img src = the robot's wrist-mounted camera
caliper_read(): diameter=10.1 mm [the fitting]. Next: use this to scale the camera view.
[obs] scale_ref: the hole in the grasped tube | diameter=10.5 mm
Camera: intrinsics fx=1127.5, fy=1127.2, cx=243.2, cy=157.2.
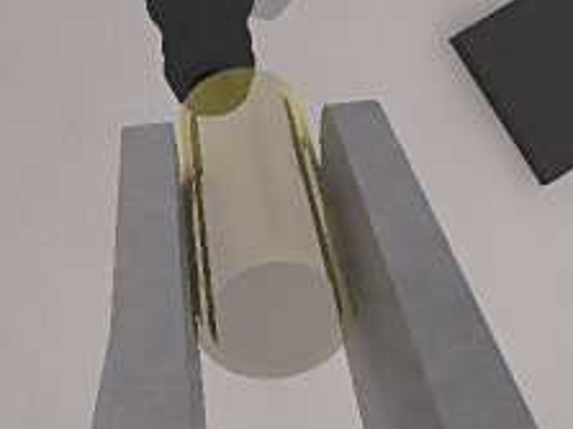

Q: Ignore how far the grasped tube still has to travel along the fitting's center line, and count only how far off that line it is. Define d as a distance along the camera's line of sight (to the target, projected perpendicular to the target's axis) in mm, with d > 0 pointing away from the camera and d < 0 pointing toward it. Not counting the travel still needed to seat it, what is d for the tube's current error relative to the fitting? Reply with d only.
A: -1
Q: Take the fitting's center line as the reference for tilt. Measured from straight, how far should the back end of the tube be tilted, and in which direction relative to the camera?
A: 12°, away from the camera
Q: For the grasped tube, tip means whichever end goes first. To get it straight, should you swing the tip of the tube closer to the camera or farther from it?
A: closer
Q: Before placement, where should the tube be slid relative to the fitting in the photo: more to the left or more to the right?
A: It should be slid more to the left.
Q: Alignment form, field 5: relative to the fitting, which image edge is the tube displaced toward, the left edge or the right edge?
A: Right edge
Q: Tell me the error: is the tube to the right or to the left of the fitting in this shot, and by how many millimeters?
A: To the right, 2 millimeters
